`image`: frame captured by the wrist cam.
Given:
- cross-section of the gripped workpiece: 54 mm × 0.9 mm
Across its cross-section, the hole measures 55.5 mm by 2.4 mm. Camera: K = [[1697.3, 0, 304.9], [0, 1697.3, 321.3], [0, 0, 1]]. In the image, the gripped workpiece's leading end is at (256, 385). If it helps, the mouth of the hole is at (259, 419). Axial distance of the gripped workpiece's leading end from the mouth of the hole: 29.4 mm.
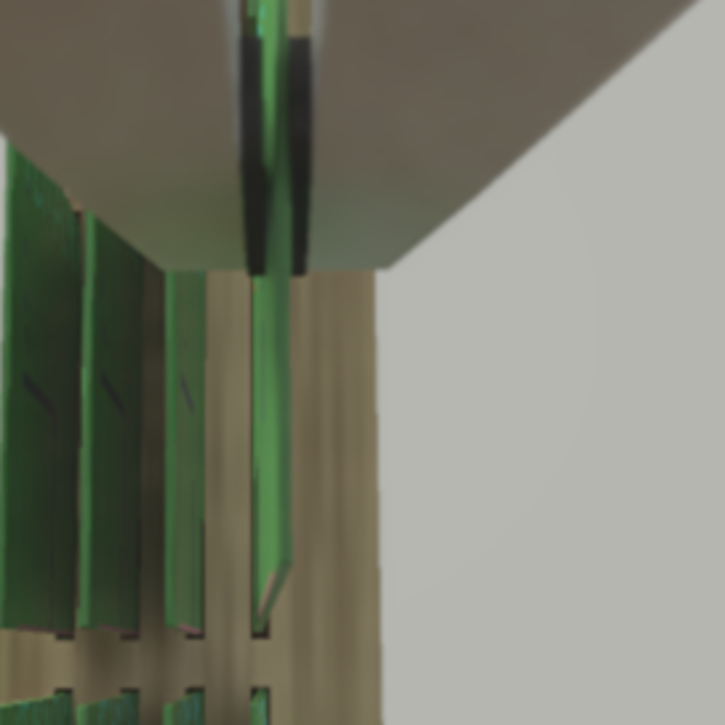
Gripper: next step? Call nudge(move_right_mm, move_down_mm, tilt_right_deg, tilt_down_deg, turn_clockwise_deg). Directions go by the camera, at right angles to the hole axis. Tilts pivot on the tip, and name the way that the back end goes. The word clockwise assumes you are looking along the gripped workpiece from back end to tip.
nudge(0.0, -0.3, -2, 2, 0)

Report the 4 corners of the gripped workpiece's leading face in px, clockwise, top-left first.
(252, 165), (260, 165), (261, 618), (253, 618)

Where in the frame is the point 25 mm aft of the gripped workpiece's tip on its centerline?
(261, 336)

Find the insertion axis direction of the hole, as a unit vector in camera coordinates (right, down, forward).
[-0.02, 0.19, 0.98]

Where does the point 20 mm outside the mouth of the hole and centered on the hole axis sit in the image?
(257, 395)

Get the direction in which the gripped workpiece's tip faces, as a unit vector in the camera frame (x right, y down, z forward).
[-0.05, 0.22, 0.97]

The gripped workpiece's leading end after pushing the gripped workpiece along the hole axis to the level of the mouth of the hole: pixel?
(259, 421)

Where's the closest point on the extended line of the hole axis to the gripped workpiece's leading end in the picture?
(256, 382)
